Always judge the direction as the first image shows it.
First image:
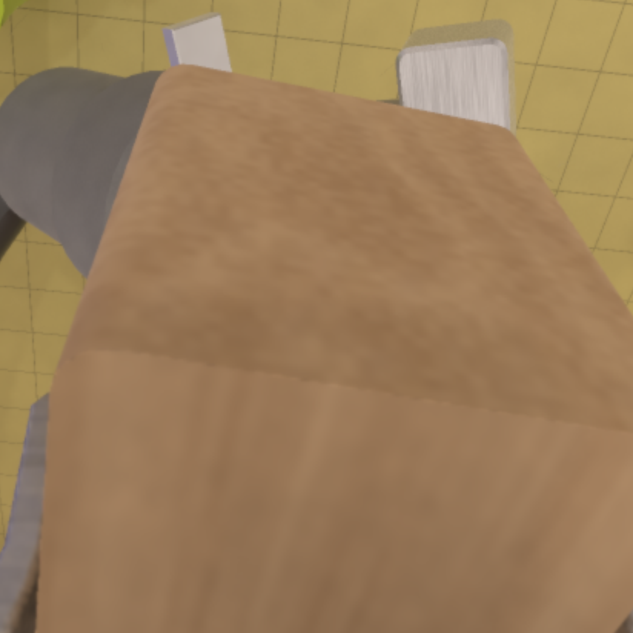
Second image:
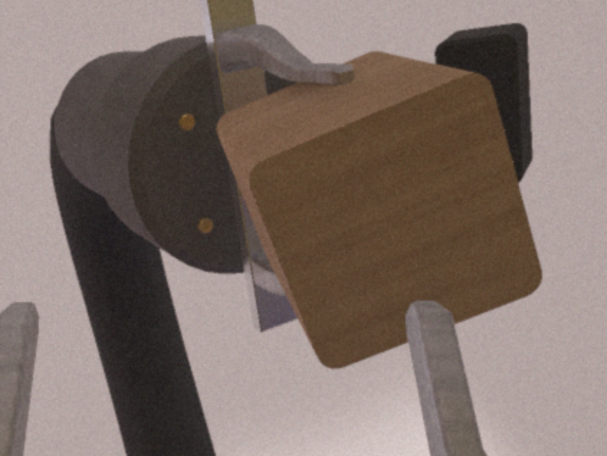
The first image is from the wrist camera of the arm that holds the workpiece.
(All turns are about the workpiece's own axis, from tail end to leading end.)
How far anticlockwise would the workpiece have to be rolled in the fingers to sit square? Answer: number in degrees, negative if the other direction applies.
12
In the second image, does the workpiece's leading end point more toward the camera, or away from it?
toward
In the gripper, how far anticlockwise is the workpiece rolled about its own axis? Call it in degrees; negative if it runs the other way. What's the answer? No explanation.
-12
